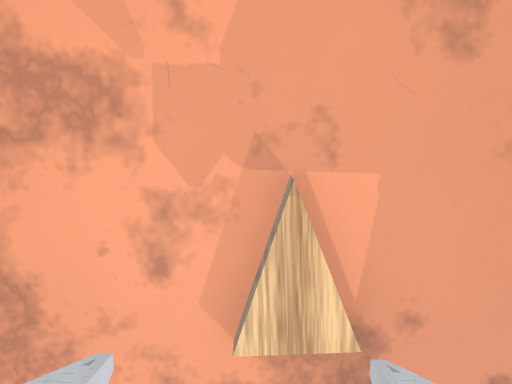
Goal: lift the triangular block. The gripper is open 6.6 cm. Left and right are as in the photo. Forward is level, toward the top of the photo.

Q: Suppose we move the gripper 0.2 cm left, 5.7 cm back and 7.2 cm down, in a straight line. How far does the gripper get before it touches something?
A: About 8.2 cm
